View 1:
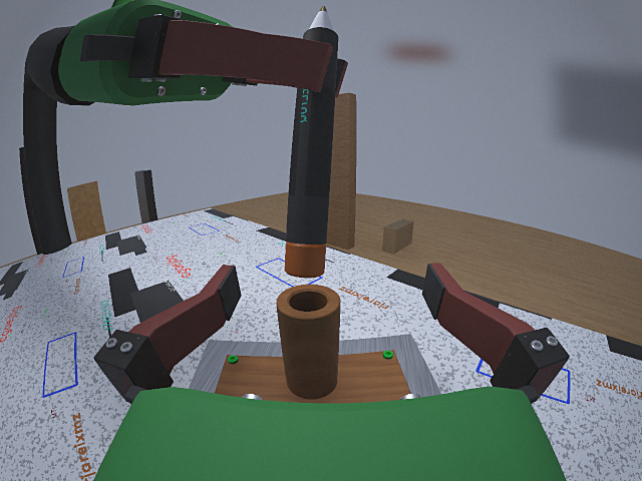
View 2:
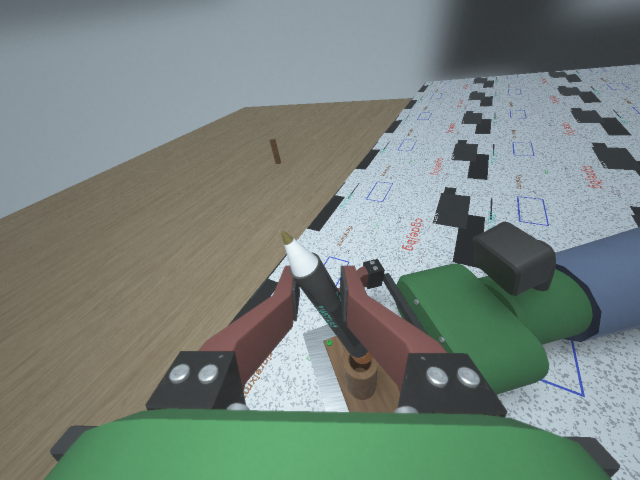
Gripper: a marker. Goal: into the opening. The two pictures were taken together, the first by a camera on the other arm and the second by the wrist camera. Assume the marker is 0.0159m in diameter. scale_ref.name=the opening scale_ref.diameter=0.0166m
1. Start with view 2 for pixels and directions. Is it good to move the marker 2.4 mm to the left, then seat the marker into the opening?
No. Tilt the marker's top 14 degrees to the right, pivoting on its bottom. Then make that move, and slide it straight in.
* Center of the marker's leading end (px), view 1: [304, 273]
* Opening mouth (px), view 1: [308, 299]
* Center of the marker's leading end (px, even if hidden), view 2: [362, 353]
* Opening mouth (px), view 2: [359, 360]
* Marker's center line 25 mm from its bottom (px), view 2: [353, 338]
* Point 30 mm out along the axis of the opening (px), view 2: [359, 343]
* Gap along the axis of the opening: 13.5 mm
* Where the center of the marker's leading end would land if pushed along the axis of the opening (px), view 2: [363, 360]
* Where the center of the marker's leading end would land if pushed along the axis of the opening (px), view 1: [305, 302]

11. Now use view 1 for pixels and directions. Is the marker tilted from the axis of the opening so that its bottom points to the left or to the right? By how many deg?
5 degrees left

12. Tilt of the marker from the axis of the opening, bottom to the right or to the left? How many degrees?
5 degrees left
